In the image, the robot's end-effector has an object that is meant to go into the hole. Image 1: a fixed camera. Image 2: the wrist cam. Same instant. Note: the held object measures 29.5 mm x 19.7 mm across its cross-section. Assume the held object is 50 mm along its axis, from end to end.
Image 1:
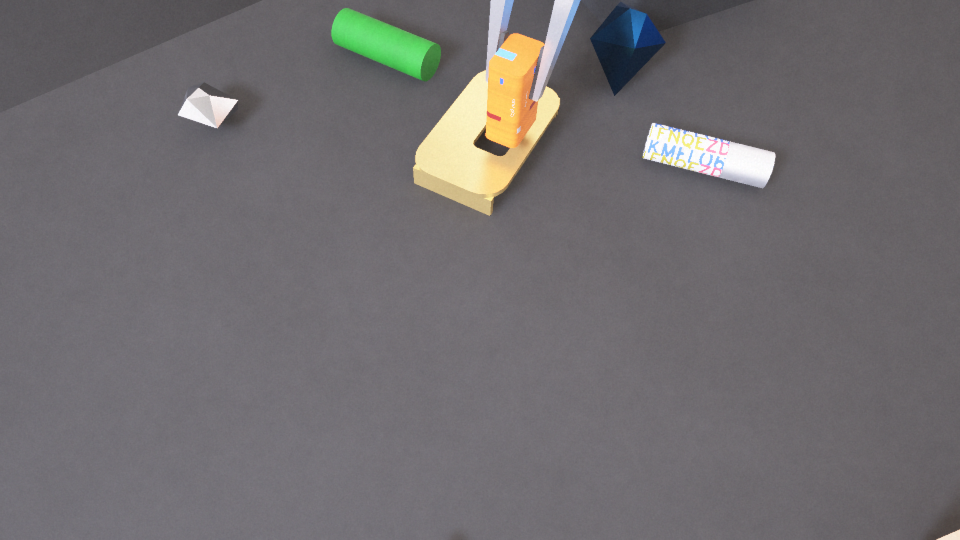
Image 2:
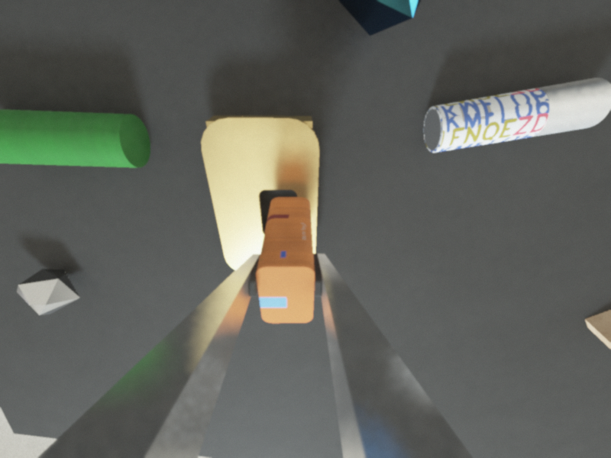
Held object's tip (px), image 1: (511, 126)
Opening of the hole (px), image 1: (498, 134)
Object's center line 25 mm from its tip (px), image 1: (514, 92)
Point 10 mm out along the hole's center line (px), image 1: (499, 121)
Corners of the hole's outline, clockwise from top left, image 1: (495, 111), (526, 124), (502, 158), (470, 145)
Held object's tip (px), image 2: (290, 222)
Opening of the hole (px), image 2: (278, 214)
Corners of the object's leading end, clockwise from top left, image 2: (270, 197), (310, 197), (309, 245), (273, 245)
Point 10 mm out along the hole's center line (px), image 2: (277, 224)
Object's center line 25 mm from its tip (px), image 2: (289, 253)
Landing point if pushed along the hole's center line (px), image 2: (291, 213)
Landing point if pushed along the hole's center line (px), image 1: (510, 138)
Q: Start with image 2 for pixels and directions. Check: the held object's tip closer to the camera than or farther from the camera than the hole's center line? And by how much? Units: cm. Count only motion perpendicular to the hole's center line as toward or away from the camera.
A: 0.13 cm closer
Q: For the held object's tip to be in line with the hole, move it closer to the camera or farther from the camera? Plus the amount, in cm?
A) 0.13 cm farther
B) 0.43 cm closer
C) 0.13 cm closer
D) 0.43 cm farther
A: A
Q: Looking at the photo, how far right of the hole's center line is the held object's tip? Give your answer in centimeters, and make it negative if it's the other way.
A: +0.68
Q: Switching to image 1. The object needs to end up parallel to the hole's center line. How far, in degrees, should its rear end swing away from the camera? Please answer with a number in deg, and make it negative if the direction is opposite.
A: 0
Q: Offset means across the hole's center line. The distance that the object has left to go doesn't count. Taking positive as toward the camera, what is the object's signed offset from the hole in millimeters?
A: +2.3 mm
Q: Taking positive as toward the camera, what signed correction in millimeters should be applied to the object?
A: -2.3 mm
